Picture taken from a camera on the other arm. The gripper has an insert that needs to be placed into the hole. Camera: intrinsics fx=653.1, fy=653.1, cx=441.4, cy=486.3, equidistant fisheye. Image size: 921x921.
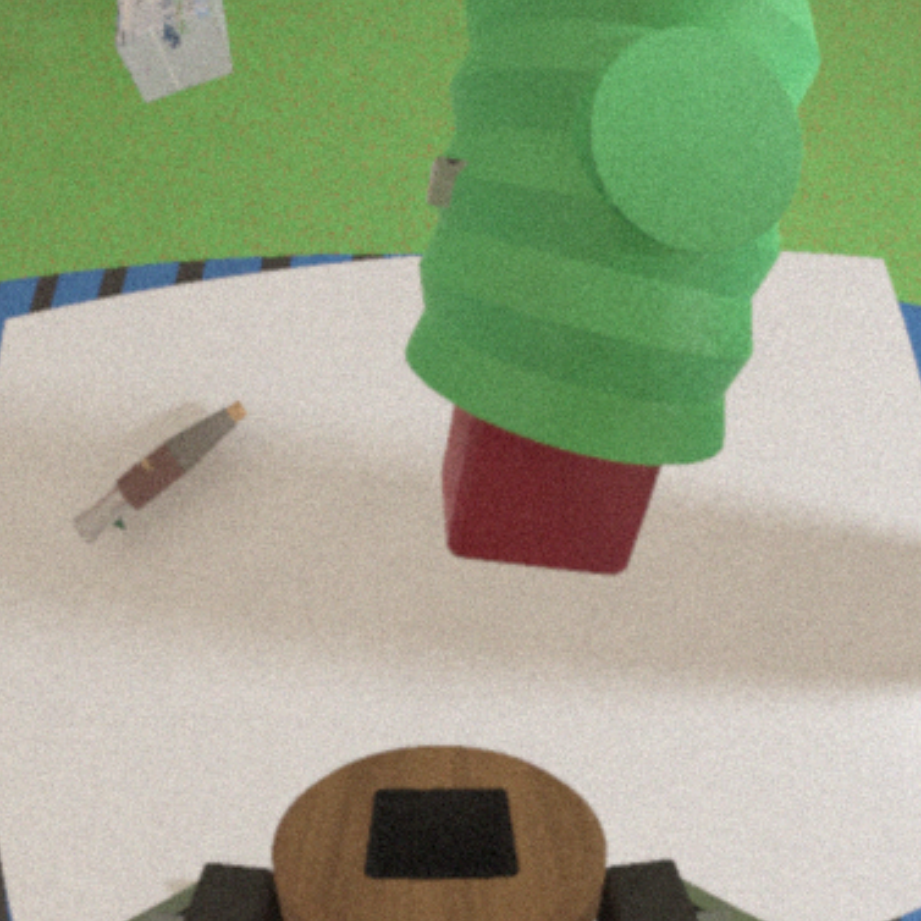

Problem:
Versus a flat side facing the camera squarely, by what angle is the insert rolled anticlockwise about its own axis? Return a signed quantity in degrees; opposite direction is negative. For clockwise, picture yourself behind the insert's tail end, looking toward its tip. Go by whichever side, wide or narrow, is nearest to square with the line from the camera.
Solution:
15
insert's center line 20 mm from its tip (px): [584, 282]
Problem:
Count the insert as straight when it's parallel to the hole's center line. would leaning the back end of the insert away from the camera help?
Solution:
yes
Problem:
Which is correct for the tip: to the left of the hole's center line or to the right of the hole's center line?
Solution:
right
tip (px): [526, 523]
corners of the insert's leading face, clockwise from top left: [443, 476], [584, 496], [622, 576], [449, 556]
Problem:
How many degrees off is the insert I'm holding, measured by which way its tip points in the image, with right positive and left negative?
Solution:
-11°
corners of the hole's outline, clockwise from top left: [374, 787], [506, 786], [521, 877], [362, 878]
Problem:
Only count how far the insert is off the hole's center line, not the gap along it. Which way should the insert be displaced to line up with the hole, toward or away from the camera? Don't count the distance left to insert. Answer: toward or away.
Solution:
toward
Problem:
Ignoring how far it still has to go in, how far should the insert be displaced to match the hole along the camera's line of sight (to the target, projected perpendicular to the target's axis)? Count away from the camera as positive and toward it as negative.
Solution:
-1 mm
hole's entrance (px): [441, 830]
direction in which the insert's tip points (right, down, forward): [-0.17, 0.89, 0.43]
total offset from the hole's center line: 7 mm
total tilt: 18°
